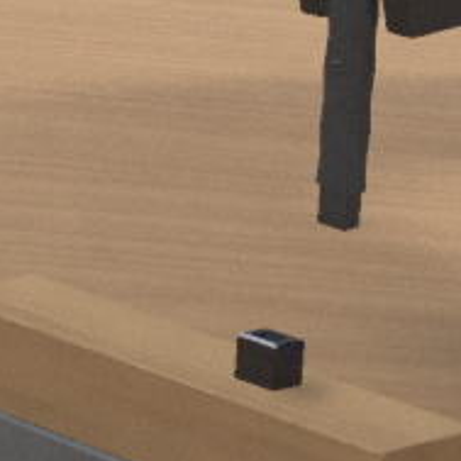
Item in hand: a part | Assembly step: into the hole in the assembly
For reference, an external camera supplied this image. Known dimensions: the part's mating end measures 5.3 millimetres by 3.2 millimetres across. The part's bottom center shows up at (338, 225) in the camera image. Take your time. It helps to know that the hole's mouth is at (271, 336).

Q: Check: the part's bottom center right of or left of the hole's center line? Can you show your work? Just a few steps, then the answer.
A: Bottom at (338, 225), hole at (271, 336)
Gap along the axis ≈ 17.7 mm
Pushed straight in, it lands at (328, 341)
Its miss has a component of 57.3 px right
Scale that way ≈ 6.85 px/mm
Offset = 57.3 / 6.85 = 8.4 mm
Answer: Right
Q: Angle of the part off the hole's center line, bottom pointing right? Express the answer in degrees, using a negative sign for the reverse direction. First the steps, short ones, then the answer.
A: Bottom at (338, 225)
30 mm back along its center line: (352, 25)
If it were straight, that would be at (355, 22)
The difference has a component of 2.5 px left
At about 7.01 px/mm, that's 2.5 / 7.01 = 0.4 mm
Its upper end leans asin(0.4 / 30) = 1° that way, so its bottom points right
Answer: 1
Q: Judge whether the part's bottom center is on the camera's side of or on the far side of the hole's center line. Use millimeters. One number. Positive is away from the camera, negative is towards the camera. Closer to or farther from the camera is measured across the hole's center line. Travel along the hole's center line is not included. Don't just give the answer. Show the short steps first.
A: Bottom at (338, 225), hole at (271, 336)
Gap along the axis ≈ 17.7 mm
Pushed straight in, it lands at (328, 341)
Its miss has a component of 1.6 px towards the camera
Scale that way ≈ 1.87 px/mm
Offset = 1.6 / 1.87 = 0.9 mm
Answer: -0.9
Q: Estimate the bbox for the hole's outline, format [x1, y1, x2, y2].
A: [249, 329, 293, 342]
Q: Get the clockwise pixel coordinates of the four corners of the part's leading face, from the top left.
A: (317, 222), (331, 218), (359, 227), (344, 231)
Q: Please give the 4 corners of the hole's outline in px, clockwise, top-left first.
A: (249, 333), (266, 329), (293, 338), (276, 342)
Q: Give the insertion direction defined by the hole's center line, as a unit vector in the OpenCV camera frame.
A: [-0.10, 0.97, 0.20]
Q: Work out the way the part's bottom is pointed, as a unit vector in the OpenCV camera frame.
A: [-0.09, 0.96, 0.27]
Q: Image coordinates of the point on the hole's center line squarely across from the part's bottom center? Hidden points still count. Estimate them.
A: (280, 219)
